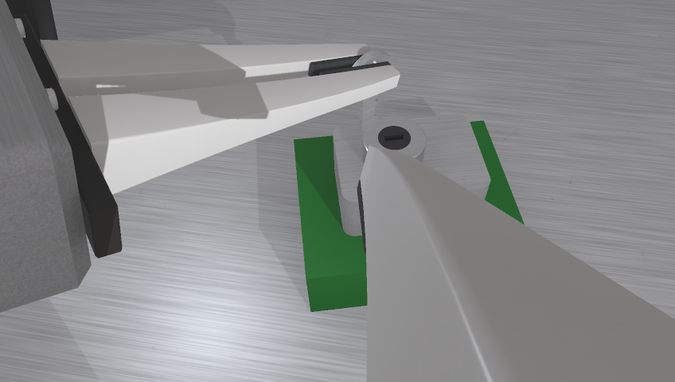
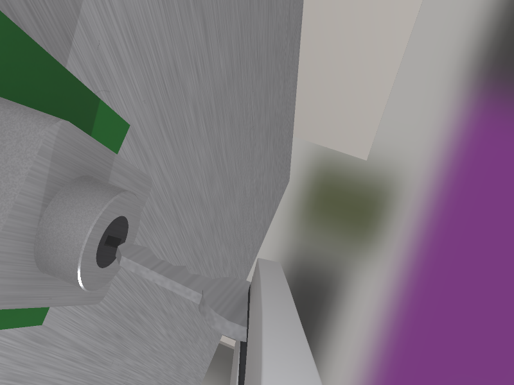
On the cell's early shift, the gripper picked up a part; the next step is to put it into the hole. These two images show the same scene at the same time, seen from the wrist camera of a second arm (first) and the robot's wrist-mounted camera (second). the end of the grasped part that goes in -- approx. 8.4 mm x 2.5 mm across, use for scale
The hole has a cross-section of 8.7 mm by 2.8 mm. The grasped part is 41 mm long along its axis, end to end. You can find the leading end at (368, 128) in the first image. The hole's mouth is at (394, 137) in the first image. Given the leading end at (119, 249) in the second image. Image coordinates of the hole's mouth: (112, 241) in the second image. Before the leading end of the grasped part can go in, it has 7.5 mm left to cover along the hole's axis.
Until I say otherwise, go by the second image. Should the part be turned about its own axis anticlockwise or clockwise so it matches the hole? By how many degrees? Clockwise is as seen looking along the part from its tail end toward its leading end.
Clockwise, 26 degrees
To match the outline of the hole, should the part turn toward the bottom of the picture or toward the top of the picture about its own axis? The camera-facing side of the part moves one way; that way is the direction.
Up
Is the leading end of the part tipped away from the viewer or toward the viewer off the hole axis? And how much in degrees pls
0 degrees
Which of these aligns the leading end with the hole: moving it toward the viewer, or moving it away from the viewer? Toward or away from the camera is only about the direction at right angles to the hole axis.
Away
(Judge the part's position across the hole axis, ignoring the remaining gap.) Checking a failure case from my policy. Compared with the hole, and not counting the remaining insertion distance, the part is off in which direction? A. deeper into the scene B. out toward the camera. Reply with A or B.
B
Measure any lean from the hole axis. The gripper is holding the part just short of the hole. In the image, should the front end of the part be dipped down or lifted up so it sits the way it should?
down
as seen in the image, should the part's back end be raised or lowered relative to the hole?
it should be raised.
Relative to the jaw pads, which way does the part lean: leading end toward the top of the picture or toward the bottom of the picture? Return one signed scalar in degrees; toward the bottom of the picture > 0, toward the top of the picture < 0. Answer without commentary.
-5
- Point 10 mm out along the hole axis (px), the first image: (395, 121)
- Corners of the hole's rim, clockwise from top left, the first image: (384, 136), (403, 134), (404, 139), (385, 141)
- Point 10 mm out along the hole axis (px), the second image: (146, 255)
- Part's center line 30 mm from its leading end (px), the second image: (233, 304)
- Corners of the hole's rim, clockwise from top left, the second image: (108, 235), (121, 238), (117, 248), (103, 245)
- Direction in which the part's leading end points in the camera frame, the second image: [-0.90, -0.38, 0.20]
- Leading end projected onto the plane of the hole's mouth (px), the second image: (92, 237)
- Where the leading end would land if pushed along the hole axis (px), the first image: (368, 140)
